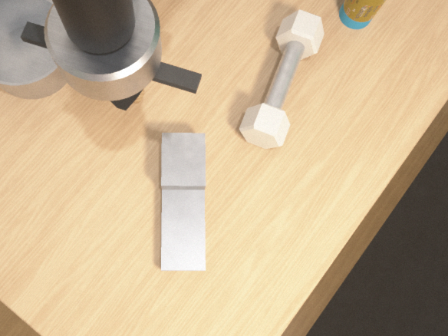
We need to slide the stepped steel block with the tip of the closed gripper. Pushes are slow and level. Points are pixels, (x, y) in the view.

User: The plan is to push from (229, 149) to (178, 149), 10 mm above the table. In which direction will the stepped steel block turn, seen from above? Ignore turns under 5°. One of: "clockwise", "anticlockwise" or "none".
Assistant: anticlockwise
